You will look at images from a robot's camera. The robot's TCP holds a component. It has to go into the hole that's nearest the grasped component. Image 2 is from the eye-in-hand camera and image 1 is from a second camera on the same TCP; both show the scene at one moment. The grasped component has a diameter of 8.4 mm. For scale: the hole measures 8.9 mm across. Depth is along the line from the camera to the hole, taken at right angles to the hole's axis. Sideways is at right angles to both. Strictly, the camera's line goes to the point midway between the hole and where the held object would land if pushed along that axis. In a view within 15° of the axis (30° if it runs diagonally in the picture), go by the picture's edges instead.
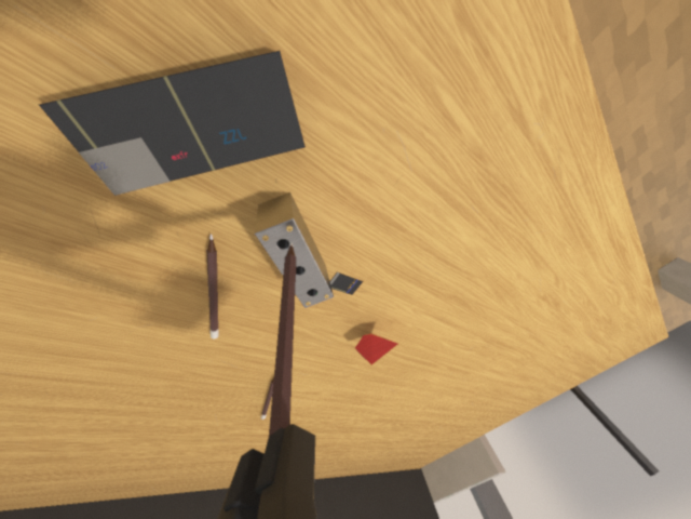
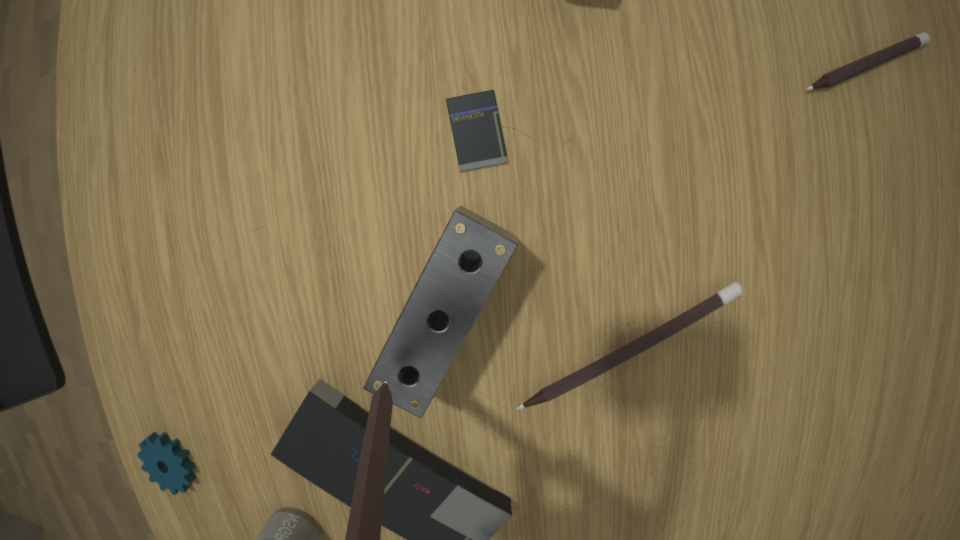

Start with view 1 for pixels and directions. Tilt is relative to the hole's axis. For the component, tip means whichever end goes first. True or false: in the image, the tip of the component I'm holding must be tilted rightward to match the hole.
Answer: False
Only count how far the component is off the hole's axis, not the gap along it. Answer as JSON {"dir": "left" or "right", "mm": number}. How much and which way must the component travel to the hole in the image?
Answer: {"dir": "left", "mm": 5.8}
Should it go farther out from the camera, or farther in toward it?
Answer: Farther out from the camera, 6.3 mm.
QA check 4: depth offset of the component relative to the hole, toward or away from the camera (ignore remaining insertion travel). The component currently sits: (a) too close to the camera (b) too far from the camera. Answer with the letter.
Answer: a
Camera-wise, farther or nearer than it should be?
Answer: Nearer
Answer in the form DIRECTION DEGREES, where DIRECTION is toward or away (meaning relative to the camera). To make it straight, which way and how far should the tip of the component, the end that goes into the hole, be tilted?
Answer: away 5.5
